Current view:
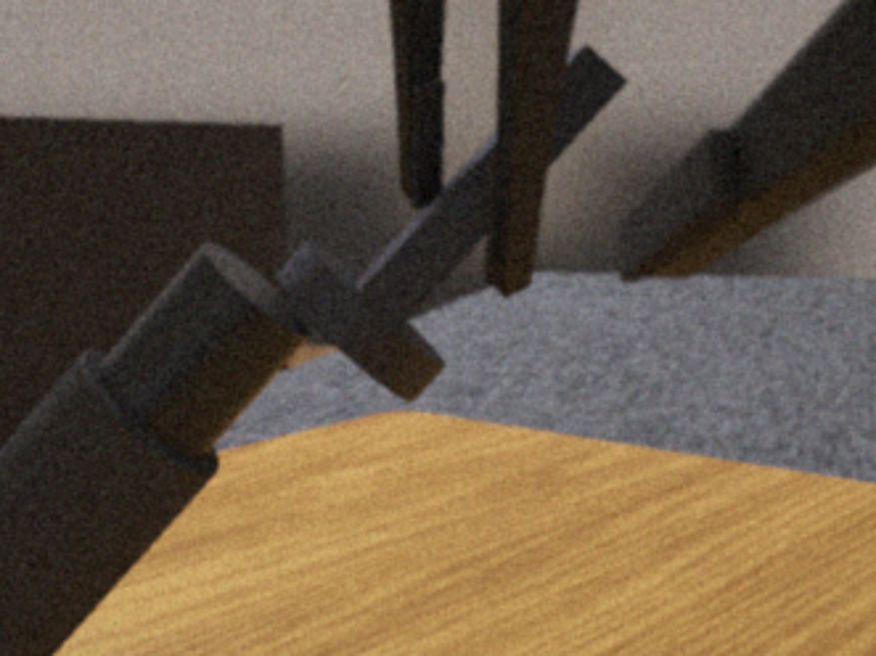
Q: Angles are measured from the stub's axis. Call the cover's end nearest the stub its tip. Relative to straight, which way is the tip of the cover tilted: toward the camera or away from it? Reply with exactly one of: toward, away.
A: toward
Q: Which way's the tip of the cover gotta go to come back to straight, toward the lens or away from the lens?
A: Away
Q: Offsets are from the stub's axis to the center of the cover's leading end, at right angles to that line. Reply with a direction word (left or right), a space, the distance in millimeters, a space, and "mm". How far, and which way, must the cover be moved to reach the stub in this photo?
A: left 18.0 mm
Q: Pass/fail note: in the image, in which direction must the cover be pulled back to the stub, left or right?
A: Left
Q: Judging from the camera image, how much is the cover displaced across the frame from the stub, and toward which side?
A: 18.0 mm toward the right
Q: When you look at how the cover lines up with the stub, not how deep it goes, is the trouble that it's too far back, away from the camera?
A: Yes
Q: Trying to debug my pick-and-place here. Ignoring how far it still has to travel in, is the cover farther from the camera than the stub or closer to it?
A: Farther
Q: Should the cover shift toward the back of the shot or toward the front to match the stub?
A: Toward the front
